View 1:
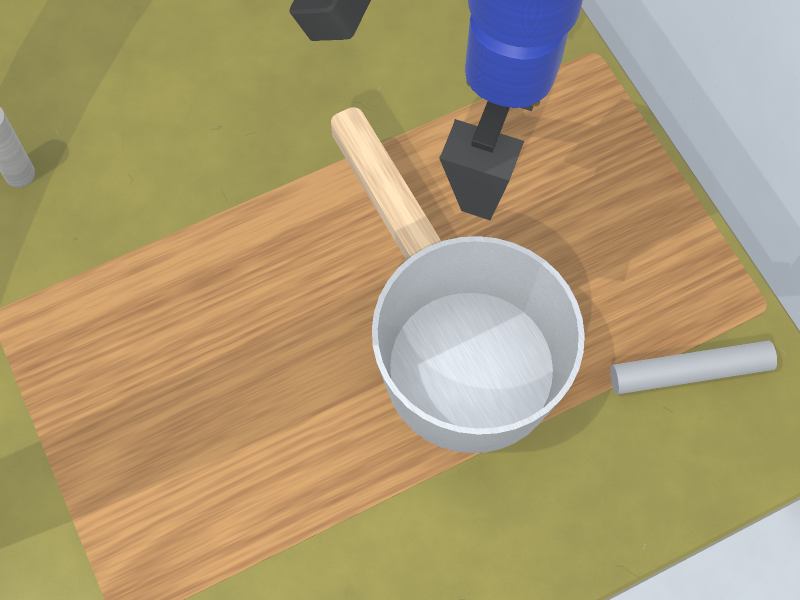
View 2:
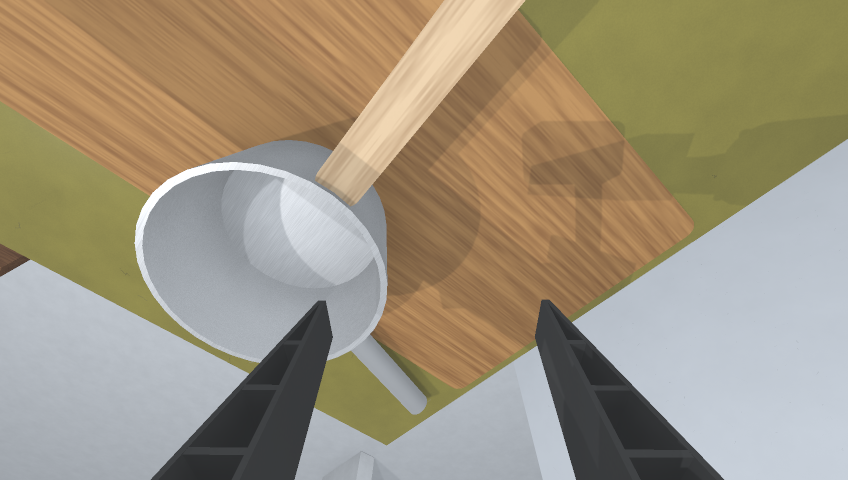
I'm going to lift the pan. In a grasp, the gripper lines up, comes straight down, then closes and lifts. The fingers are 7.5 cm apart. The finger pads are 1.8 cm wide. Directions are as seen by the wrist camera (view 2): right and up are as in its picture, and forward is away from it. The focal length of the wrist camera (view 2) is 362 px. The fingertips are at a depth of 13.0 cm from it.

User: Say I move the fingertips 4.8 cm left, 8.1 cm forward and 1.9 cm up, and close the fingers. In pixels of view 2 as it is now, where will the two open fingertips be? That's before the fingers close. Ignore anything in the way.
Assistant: (284, 256) and (412, 255)

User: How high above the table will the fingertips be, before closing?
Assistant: 3.9 cm

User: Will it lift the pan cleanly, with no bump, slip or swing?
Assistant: Yes
